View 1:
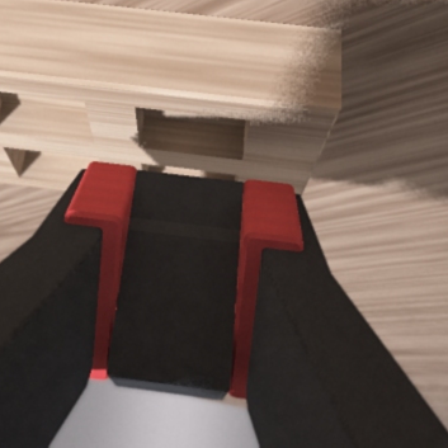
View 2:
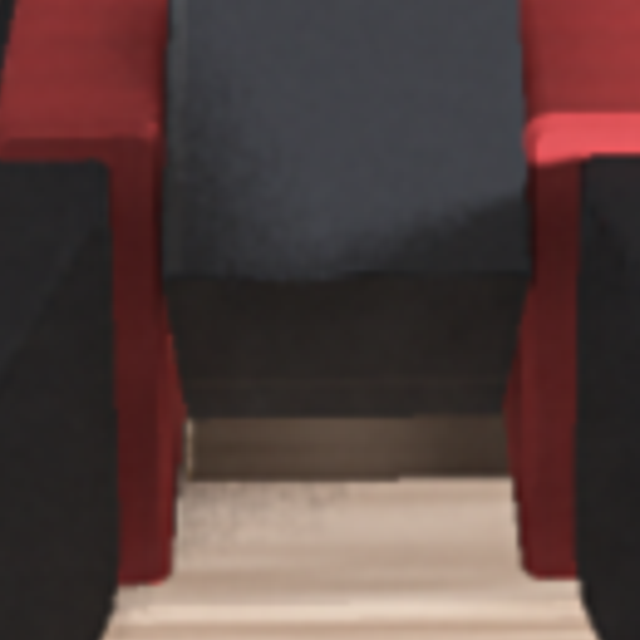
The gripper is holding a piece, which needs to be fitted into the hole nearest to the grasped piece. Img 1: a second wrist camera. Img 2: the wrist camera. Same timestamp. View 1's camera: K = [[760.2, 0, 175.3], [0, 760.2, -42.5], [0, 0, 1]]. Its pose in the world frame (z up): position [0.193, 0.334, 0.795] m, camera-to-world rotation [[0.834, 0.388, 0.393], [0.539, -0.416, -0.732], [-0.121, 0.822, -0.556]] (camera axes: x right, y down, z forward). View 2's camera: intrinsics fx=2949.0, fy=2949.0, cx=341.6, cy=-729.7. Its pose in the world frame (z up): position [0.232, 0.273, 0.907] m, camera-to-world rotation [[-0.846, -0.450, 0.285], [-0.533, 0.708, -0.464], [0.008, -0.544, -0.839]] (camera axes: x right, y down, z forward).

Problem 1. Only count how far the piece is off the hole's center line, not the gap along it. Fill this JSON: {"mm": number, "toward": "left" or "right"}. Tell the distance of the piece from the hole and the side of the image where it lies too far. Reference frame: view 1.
{"mm": 1, "toward": "right"}
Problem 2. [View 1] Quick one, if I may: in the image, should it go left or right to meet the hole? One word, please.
left
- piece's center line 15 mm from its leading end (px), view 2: (343, 167)
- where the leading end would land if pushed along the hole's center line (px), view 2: (340, 302)
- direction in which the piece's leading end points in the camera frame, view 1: [0.12, -0.83, 0.55]
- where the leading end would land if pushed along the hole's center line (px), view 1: (195, 136)
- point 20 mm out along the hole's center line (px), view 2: (357, 197)
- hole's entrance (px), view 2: (353, 308)
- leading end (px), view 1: (189, 191)
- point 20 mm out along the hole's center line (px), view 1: (175, 274)
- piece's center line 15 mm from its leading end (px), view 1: (177, 302)
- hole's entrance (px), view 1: (191, 135)
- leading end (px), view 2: (341, 258)
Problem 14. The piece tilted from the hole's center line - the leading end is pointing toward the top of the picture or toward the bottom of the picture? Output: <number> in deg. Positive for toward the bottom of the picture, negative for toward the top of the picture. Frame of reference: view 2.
0.4
